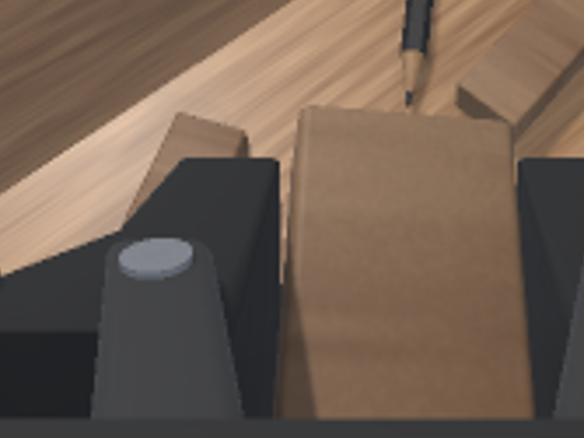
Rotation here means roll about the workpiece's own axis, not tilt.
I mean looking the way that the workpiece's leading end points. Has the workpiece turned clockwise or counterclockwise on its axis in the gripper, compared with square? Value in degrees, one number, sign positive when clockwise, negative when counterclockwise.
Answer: 8

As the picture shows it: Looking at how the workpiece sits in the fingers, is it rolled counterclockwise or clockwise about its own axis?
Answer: Clockwise

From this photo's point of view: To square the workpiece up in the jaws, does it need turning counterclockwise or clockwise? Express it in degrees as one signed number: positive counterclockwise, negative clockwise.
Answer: 8
